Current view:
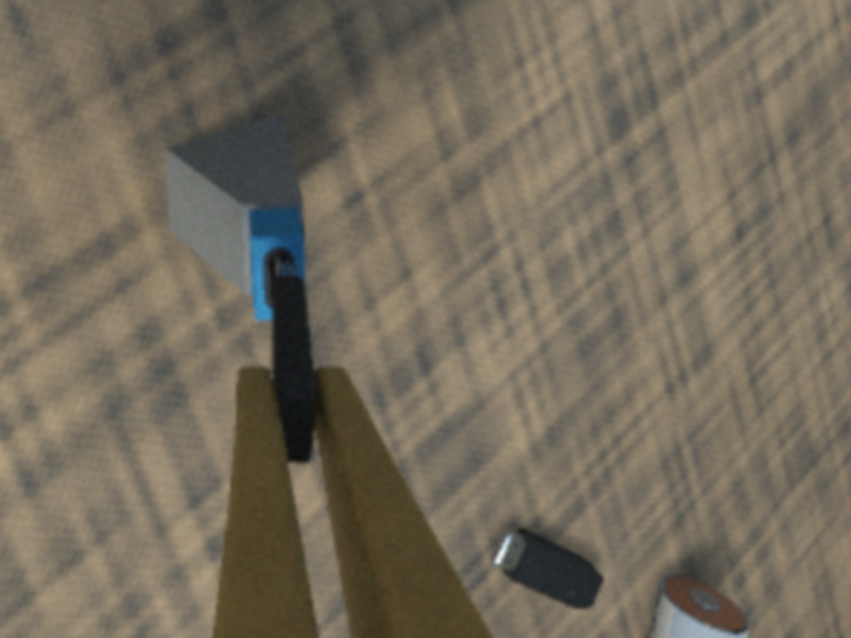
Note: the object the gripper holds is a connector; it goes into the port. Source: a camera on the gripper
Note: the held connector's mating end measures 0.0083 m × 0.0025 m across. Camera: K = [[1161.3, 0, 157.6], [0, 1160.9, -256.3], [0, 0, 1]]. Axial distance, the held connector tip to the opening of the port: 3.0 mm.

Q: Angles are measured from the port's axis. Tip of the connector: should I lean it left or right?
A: Left.
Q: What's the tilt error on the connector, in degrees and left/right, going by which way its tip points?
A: 3° right
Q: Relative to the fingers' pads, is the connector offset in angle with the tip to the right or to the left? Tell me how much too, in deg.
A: Right, 4°
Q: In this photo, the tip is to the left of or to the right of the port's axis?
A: Right
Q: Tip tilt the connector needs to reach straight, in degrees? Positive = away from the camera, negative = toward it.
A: -7°
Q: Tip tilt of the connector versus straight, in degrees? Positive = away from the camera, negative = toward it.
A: +7°
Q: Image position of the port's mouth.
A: (279, 279)
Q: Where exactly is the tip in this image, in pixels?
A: (287, 288)
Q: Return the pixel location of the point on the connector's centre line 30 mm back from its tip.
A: (293, 390)
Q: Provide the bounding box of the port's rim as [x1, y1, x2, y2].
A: [269, 253, 290, 305]
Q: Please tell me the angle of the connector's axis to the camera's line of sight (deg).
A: 24°
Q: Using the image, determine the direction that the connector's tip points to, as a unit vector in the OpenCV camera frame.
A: [0.08, 0.02, 1.00]
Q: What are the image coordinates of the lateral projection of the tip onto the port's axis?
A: (281, 290)
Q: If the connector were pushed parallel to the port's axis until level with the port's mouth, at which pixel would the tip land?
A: (285, 278)
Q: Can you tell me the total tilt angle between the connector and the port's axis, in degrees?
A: 8°
